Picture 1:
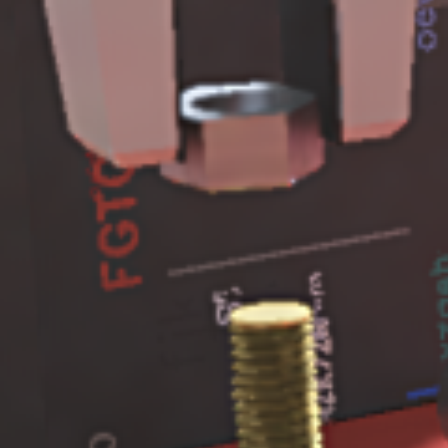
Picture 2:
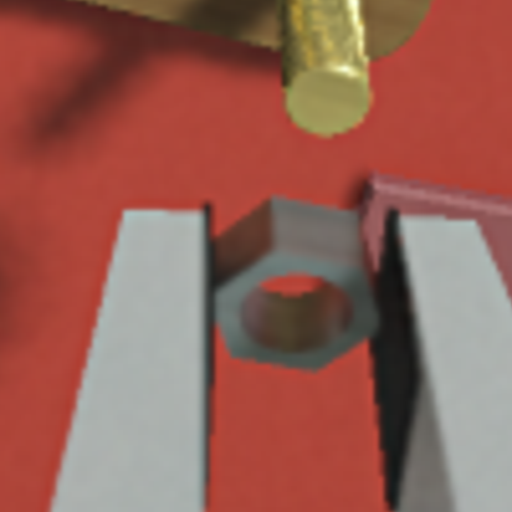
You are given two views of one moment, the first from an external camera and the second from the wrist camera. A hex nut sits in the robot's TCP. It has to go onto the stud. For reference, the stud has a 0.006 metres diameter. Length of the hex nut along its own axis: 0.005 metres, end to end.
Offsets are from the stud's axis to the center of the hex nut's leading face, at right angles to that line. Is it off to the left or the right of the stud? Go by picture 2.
left

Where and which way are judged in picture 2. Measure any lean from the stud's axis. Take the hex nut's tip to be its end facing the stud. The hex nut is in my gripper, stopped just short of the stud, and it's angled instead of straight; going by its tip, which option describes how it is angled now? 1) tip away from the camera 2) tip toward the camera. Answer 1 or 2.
2

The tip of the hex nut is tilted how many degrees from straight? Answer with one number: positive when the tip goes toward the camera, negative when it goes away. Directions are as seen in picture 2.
+4°

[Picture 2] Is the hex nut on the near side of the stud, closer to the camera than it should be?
No
